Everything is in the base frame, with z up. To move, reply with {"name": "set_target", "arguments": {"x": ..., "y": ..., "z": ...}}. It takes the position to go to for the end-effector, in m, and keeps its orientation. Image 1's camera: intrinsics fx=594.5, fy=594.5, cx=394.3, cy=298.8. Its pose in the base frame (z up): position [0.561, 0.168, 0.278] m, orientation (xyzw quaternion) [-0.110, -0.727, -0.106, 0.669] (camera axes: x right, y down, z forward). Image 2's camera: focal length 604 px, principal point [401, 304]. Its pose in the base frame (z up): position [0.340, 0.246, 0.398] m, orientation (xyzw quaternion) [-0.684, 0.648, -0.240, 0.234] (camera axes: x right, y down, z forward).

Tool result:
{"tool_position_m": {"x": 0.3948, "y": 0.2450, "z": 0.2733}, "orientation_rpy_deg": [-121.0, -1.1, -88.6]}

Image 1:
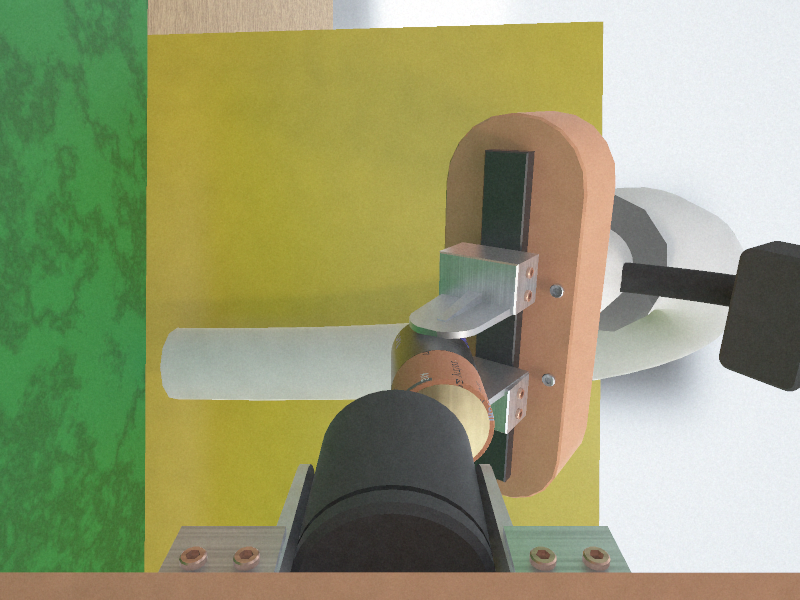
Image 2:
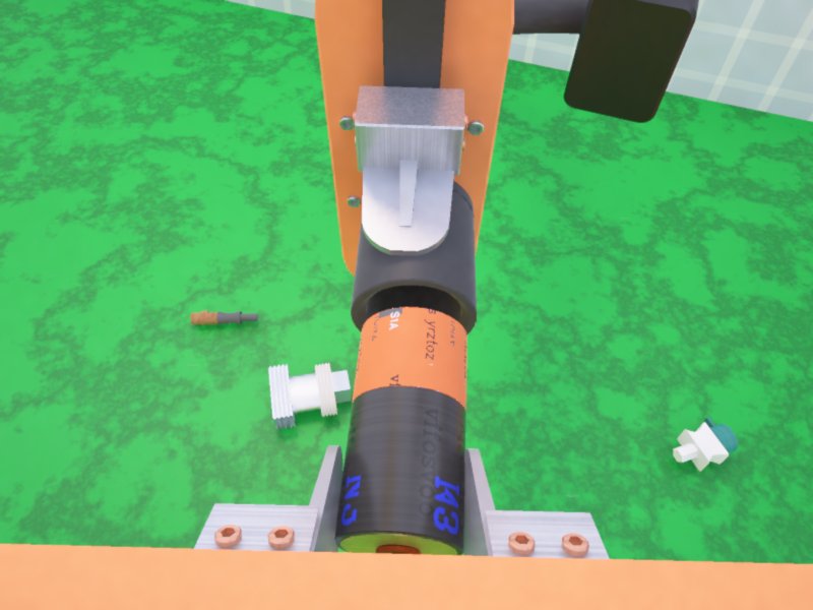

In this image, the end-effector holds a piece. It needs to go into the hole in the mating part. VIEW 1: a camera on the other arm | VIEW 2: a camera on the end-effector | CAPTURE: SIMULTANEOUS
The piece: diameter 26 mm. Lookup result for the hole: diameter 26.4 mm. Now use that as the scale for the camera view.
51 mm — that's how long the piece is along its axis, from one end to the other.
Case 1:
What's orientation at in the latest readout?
[-121.0, -1.1, -88.6]
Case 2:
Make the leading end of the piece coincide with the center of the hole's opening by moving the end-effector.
{"name": "set_target", "arguments": {"x": 0.4084, "y": 0.2452, "z": 0.2626}}
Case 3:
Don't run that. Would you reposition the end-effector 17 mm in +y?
{"name": "set_target", "arguments": {"x": 0.3948, "y": 0.2620, "z": 0.2733}}
